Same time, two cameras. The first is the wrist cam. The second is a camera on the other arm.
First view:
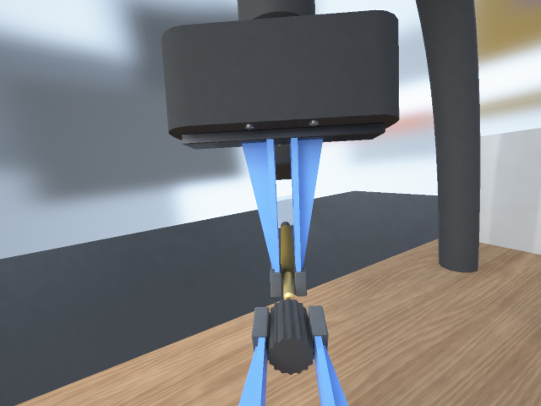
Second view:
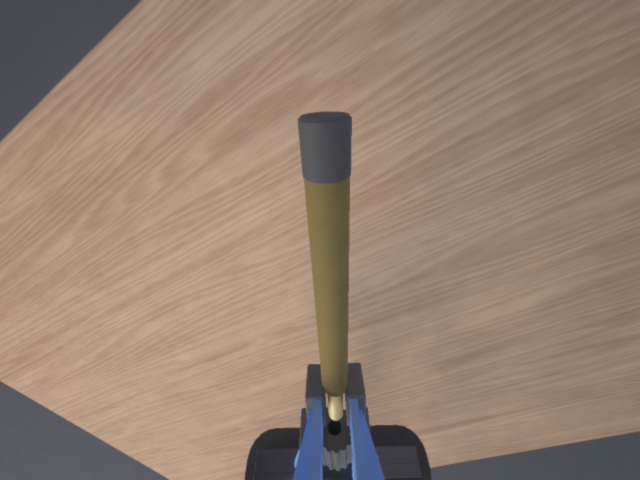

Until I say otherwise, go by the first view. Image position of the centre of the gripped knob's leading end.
(288, 314)

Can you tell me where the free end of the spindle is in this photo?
(289, 298)

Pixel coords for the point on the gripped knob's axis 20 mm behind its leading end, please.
(290, 350)

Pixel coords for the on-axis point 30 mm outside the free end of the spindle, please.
(291, 346)

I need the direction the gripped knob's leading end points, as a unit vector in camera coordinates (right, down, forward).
[0.01, -0.26, 0.97]

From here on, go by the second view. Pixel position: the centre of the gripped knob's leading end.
(334, 427)

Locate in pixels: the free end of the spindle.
(335, 413)

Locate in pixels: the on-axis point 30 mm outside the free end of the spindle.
(337, 442)

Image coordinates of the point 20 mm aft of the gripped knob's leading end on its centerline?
(336, 444)

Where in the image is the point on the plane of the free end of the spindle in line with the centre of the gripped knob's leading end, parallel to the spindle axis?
(334, 414)

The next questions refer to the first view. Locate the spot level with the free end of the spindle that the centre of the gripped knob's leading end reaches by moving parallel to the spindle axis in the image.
(287, 298)

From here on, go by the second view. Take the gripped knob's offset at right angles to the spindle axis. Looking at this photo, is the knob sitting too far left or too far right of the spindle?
It's sitting too far left.

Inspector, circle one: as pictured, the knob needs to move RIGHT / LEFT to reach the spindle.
Right

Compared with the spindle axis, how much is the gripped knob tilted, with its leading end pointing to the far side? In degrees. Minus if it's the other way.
-1

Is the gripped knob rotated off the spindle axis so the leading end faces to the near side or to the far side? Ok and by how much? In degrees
near side, 1°
